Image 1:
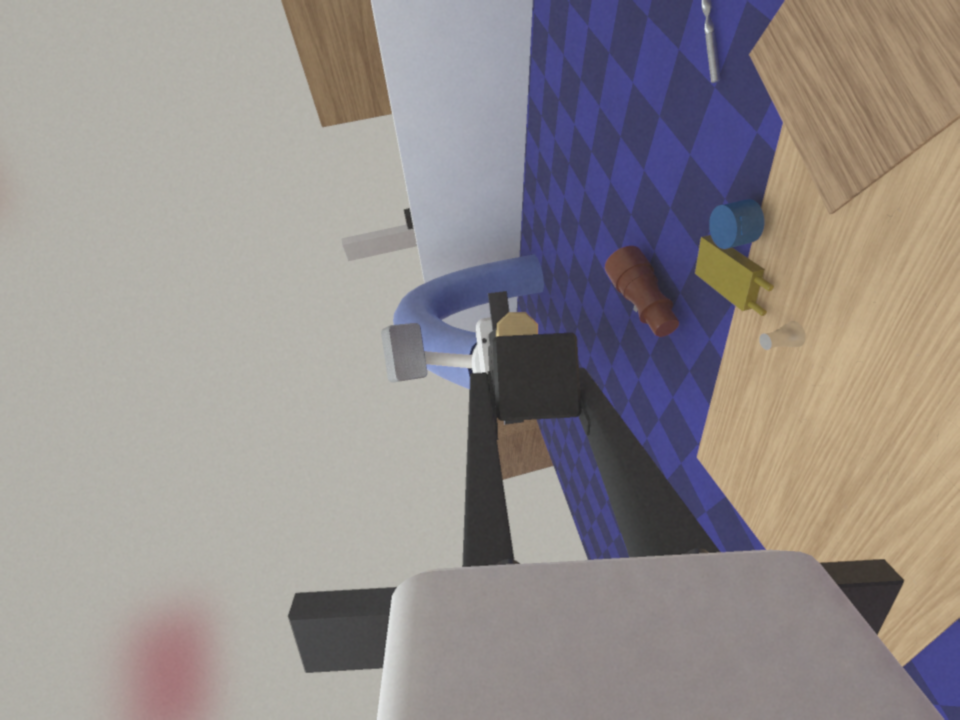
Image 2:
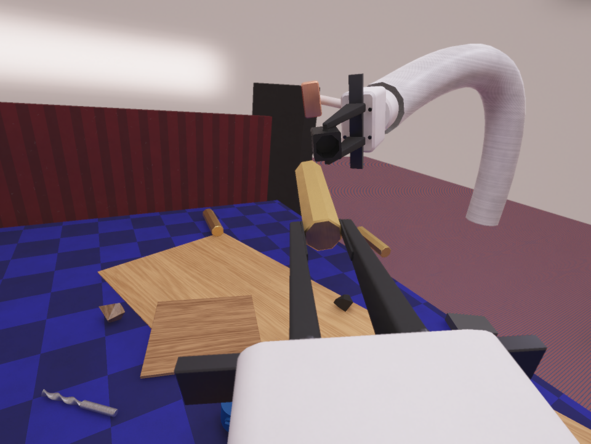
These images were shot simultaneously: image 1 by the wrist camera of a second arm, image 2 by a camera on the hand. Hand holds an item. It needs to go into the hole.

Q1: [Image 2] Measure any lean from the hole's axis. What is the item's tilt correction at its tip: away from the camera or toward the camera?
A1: The tip needs 5° away from the camera.

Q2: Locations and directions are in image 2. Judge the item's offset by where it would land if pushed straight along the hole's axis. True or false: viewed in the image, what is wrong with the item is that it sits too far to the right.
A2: False

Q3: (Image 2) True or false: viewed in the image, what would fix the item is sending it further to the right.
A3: True
